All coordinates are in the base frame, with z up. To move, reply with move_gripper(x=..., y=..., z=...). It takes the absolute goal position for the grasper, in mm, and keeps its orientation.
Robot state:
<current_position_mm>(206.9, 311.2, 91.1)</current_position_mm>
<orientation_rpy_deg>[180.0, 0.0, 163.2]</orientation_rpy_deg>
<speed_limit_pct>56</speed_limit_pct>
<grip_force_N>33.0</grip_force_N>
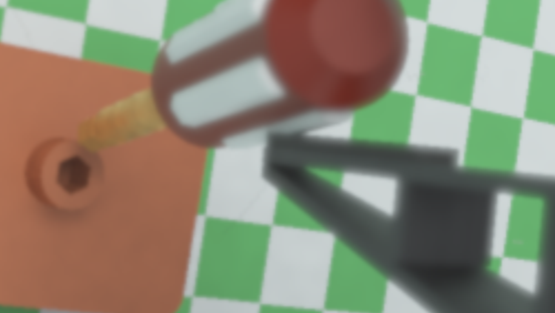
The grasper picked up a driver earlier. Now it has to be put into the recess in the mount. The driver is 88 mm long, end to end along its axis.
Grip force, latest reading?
33.0 N
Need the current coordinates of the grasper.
(206.9, 311.2, 91.1)
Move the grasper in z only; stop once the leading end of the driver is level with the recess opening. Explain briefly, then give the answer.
Now at (206.9, 311.2, 91.1)
Move by (0.0, 0.0, -3.9)
x: 206.9 + 0.0 = 206.9
y: 311.2 + 0.0 = 311.2
z: 91.1 - 3.9 = 87.2
Answer: move_gripper(x=206.9, y=311.2, z=87.2)
